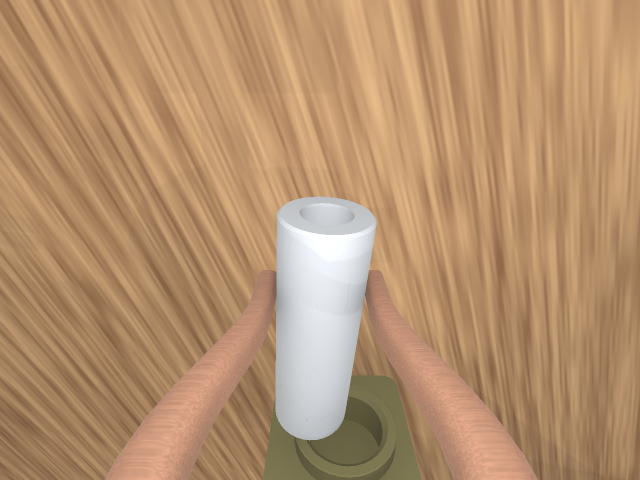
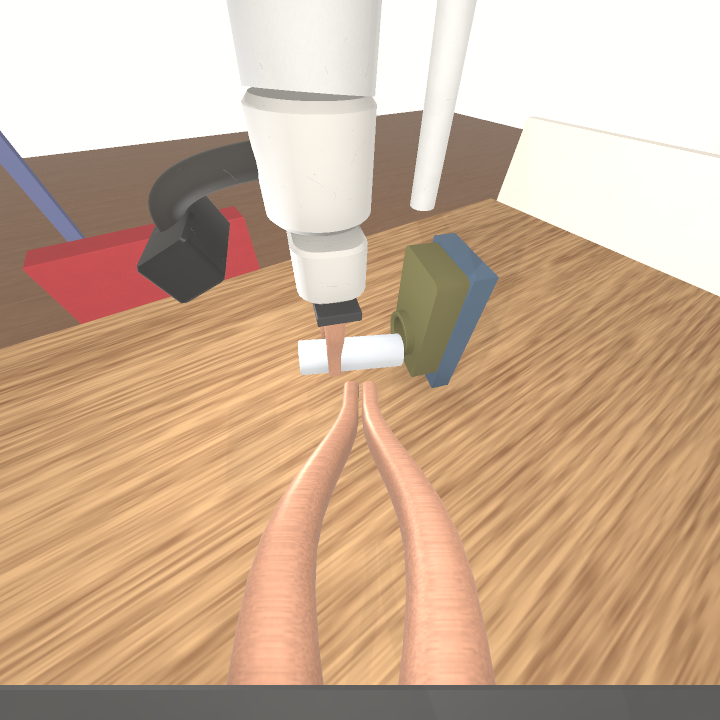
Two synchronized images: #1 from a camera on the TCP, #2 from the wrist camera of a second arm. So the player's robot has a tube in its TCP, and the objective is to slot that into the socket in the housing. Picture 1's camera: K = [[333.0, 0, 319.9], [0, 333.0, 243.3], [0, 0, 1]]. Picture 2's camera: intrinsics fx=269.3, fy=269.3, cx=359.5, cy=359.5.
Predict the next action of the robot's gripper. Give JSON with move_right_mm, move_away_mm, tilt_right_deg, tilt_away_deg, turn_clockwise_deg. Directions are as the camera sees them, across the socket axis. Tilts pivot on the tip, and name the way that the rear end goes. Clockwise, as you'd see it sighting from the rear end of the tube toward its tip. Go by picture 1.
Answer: {"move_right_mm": 14.4, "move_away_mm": -5.1, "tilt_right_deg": -4, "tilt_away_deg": 4, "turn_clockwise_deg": 0}
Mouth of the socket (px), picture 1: [345, 423]
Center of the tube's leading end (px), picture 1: [310, 405]
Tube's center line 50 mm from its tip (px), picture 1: [318, 312]
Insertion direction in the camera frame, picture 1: [0.00, 0.91, 0.41]
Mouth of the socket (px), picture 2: [397, 333]
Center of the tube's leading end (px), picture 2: [398, 349]
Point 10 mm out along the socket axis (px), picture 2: [387, 335]
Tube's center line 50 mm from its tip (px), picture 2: [343, 354]
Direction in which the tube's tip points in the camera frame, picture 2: [0.98, -0.09, 0.18]
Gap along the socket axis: 3.5 mm
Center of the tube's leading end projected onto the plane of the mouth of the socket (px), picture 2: [402, 349]
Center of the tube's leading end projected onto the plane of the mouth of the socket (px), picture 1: [310, 411]
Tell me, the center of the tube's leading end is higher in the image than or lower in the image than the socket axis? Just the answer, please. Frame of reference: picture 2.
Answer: Lower
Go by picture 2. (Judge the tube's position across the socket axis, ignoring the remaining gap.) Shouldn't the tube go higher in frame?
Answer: Yes
